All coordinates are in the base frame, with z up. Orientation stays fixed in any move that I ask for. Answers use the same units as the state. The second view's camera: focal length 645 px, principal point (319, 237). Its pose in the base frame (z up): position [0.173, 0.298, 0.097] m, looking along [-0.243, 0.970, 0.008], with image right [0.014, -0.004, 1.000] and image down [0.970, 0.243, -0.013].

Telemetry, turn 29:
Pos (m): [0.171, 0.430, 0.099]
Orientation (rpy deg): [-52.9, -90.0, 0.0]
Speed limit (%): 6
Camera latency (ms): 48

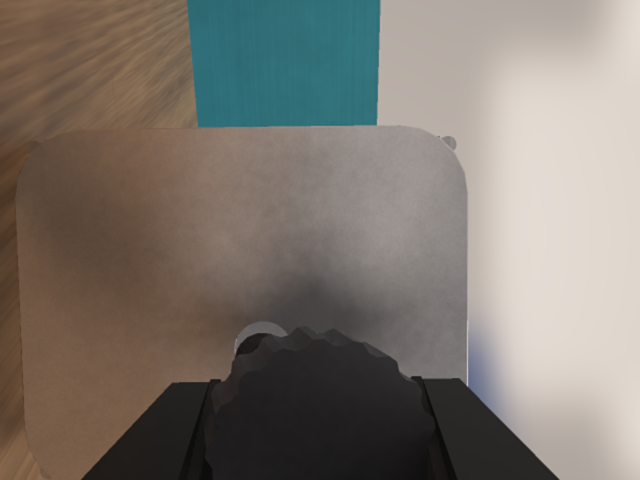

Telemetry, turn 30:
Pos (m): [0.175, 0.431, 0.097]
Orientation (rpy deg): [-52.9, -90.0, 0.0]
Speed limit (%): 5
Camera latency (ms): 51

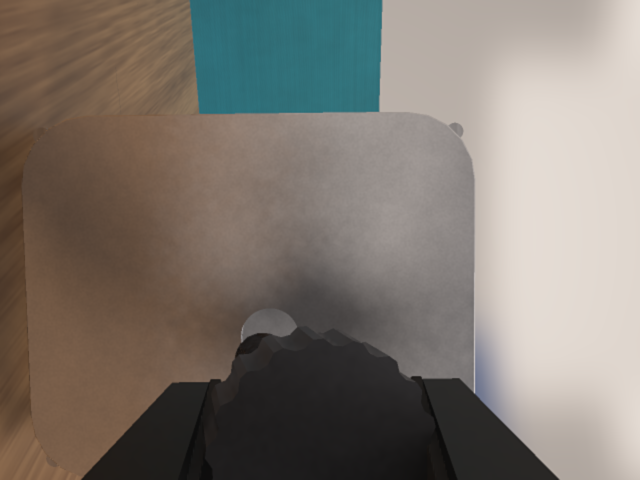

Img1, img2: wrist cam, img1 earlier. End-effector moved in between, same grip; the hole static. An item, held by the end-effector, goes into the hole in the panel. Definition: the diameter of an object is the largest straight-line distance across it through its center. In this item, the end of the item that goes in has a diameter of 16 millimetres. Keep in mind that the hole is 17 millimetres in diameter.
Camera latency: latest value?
51 ms
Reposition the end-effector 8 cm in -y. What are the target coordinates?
[0.175, 0.351, 0.097]
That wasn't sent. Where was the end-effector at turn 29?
[0.171, 0.430, 0.099]
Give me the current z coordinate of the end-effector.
0.097 m
